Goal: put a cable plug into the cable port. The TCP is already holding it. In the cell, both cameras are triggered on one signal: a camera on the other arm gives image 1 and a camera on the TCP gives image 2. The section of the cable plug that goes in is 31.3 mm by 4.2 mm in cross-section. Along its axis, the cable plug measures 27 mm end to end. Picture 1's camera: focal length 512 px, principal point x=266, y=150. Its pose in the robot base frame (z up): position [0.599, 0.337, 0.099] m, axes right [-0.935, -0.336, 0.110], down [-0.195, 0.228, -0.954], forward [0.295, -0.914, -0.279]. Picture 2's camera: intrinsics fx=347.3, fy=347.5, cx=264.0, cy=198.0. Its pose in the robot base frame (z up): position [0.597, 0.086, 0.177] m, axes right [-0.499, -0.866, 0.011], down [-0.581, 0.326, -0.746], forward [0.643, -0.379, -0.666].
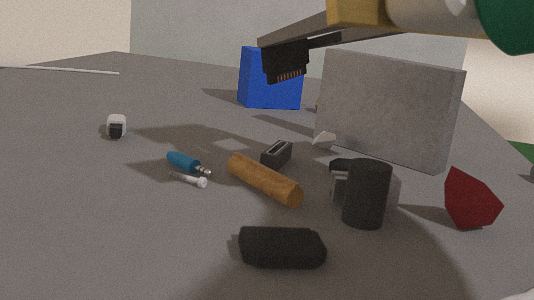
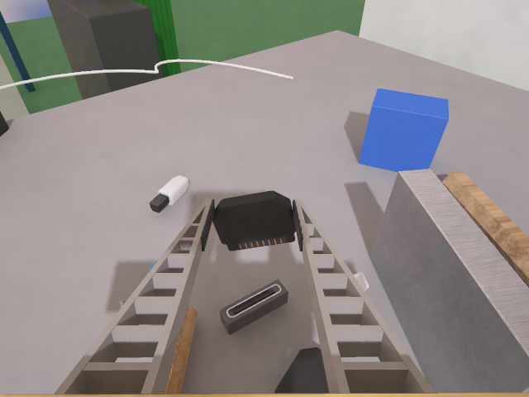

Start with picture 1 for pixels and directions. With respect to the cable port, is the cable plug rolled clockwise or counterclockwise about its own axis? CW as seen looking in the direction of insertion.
clockwise
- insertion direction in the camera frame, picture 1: [-0.11, 0.95, 0.28]
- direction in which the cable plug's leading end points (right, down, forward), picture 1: [0.08, 0.92, 0.39]
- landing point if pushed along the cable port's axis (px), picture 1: x=279, y=145
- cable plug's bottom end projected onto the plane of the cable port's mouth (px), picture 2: x=261, y=296
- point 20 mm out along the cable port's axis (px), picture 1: x=281, y=116

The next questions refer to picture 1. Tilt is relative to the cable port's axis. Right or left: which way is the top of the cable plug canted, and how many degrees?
Left, 11 degrees

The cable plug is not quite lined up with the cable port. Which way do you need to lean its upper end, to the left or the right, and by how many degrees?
To the right, 11°

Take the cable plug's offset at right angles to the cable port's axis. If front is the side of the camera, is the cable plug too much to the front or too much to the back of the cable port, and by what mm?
Too much to the back, 4.2 mm.

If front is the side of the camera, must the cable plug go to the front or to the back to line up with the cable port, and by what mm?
To the front, 4.2 mm.
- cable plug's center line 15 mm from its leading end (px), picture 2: x=254, y=220
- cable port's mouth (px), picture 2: x=254, y=300

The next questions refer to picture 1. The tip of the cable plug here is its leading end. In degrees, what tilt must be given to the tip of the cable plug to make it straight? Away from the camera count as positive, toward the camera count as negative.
-7°

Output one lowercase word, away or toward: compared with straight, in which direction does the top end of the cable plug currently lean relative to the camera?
toward
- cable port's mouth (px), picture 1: x=277, y=147
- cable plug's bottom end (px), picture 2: x=261, y=243
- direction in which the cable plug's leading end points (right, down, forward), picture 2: [0.21, 0.75, 0.63]
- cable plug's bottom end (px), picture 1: x=287, y=78
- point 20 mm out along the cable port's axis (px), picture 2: x=254, y=278
